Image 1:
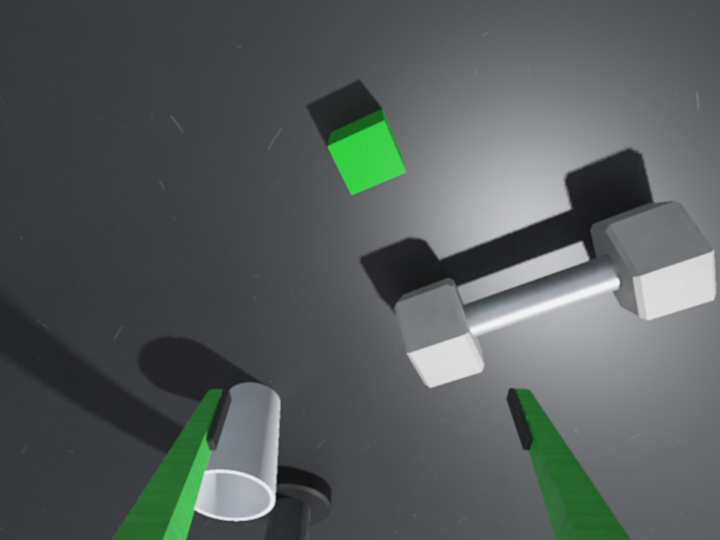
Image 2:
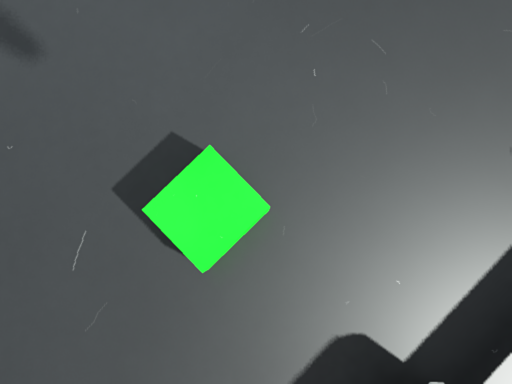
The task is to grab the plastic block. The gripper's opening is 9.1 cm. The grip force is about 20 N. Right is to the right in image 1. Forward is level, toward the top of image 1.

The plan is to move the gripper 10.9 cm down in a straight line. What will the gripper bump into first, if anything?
Nothing
